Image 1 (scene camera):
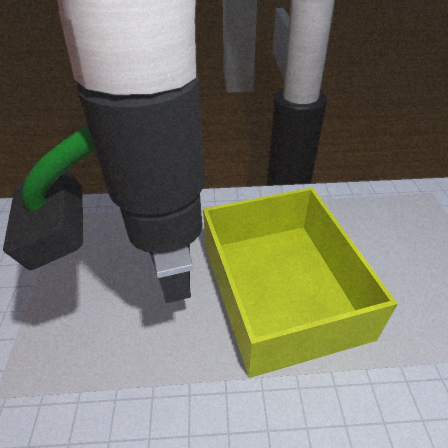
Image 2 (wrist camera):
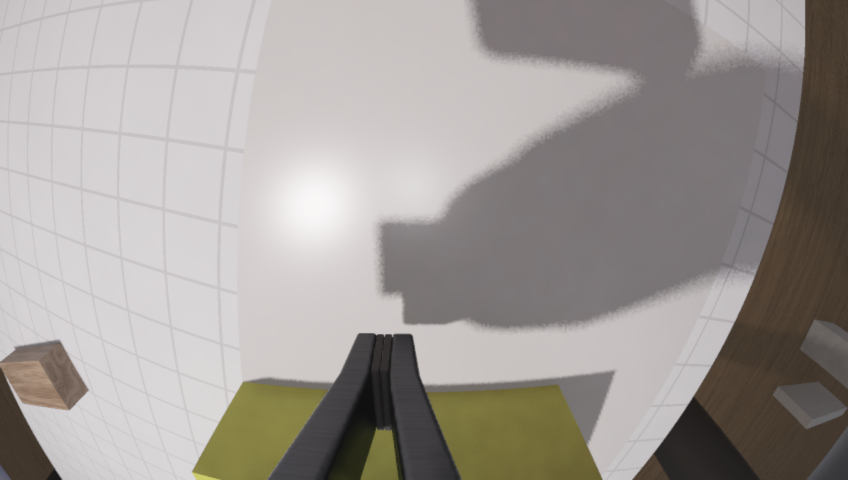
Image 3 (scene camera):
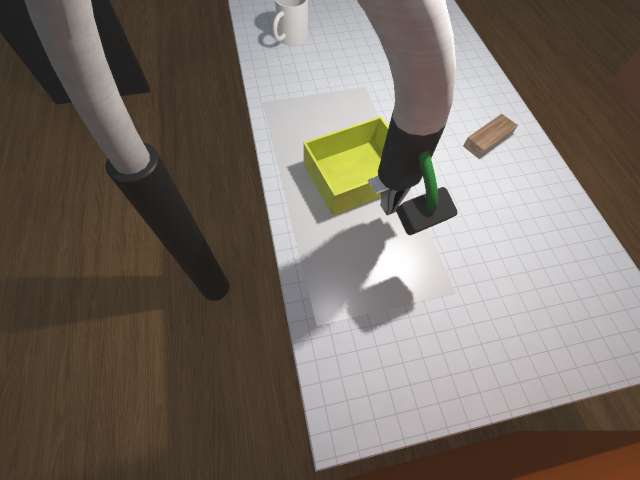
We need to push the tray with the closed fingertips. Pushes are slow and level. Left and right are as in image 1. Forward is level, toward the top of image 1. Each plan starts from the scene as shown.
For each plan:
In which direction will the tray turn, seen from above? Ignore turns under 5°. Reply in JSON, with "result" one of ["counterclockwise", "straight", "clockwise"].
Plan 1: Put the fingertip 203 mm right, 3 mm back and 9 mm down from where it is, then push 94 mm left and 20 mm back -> {"result": "clockwise"}
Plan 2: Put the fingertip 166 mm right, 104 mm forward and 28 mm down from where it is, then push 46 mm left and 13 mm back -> {"result": "counterclockwise"}
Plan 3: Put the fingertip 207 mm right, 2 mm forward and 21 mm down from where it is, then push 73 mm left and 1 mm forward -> {"result": "clockwise"}
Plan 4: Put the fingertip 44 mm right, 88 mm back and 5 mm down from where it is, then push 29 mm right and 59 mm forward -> {"result": "counterclockwise"}
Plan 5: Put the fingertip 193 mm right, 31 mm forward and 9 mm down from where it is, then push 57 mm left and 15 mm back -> {"result": "clockwise"}
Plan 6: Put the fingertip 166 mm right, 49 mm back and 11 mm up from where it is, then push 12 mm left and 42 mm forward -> {"result": "counterclockwise"}
